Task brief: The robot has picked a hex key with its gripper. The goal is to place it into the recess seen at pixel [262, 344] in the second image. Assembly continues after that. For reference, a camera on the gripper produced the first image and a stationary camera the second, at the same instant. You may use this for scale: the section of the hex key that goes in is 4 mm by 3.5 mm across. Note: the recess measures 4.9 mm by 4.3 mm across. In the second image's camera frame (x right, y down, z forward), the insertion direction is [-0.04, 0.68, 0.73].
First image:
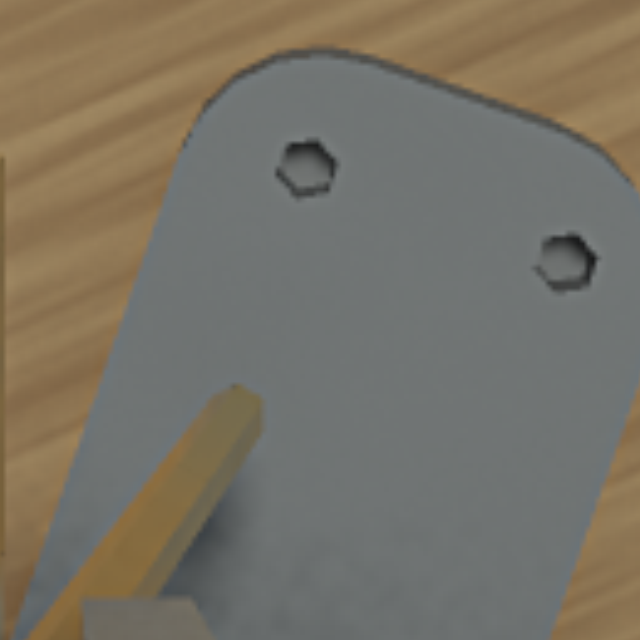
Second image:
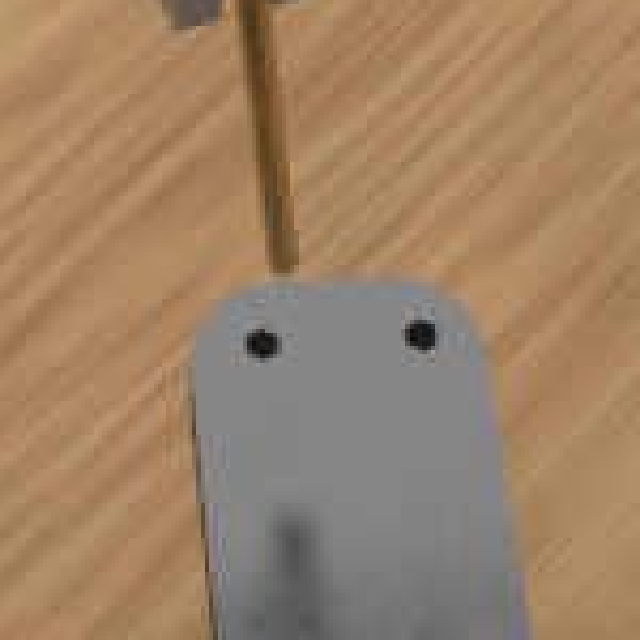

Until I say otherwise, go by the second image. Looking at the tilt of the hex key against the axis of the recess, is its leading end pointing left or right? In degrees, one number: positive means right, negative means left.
6
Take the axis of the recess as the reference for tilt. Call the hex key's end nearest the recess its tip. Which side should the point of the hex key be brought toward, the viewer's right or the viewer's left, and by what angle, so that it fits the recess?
The viewer's left, 6°
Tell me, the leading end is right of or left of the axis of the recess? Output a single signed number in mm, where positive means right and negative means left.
1.6
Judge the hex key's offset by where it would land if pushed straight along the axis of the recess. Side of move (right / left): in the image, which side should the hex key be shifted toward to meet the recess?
Left
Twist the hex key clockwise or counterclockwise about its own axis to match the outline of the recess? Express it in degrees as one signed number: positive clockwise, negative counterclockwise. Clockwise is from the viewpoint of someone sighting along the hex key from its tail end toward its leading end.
19
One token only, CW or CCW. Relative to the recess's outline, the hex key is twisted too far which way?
CCW
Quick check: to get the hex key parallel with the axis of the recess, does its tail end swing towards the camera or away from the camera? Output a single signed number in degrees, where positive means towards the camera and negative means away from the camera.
-2
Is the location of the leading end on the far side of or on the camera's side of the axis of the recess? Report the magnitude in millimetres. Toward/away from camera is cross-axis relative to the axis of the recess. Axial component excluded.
camera's side, 11.0 mm
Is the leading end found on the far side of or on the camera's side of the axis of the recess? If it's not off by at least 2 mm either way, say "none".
camera's side
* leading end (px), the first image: [238, 412]
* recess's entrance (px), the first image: [306, 169]
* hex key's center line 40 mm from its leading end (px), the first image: [124, 574]
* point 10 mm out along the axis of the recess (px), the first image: [305, 190]
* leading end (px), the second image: [282, 263]
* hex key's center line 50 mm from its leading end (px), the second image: [254, 26]
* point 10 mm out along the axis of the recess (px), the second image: [266, 302]
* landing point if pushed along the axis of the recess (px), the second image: [268, 419]
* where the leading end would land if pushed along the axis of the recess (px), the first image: [255, 302]
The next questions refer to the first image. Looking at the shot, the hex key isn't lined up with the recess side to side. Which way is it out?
Left
